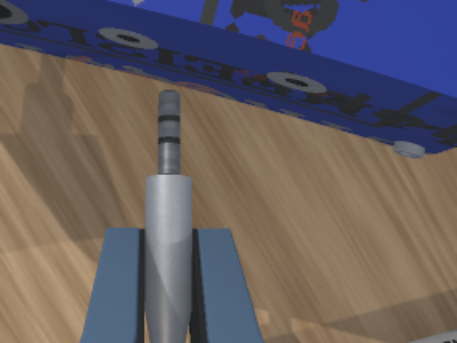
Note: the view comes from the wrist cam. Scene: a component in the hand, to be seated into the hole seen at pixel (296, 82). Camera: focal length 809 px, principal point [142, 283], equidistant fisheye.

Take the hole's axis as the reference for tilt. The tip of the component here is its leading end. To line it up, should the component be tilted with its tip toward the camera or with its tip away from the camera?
Tilt it 5° with its tip toward the camera.

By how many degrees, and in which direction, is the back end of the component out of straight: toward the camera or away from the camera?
5°, toward the camera

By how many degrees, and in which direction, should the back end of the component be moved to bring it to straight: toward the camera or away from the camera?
5°, away from the camera

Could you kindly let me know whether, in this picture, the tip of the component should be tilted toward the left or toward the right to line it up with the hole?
The tip should be tilted toward the right.

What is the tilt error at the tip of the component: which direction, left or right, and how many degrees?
Left, 14°

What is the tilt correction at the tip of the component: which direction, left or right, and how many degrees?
Right, 14°

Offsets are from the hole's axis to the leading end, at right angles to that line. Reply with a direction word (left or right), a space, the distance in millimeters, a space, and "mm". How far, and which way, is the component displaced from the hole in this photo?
left 19.0 mm

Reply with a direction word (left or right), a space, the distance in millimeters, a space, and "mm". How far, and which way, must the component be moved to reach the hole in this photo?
right 19.0 mm

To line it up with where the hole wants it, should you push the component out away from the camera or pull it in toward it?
Pull in

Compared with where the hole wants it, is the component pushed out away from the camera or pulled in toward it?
Pushed out
